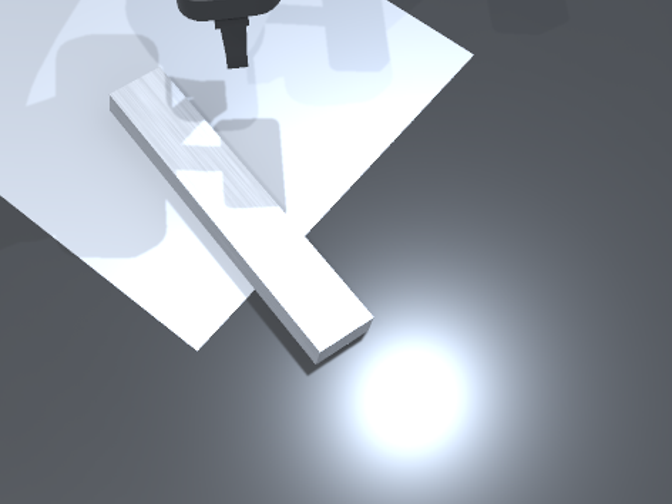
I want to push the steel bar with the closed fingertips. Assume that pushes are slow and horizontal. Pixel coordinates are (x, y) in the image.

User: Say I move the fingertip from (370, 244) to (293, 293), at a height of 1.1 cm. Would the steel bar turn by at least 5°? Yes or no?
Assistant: Yes
